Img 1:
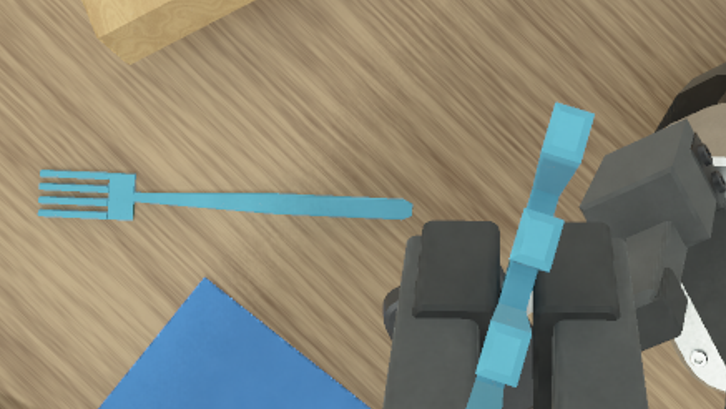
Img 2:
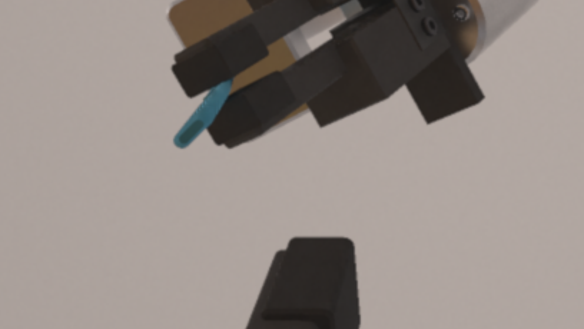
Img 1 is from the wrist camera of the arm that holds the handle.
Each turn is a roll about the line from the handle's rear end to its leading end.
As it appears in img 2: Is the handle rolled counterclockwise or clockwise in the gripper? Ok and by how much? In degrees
17° counterclockwise

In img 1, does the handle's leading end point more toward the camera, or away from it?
Away

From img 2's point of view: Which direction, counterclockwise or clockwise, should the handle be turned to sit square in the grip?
Clockwise

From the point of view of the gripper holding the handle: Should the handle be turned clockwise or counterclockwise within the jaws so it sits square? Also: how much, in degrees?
17° counterclockwise
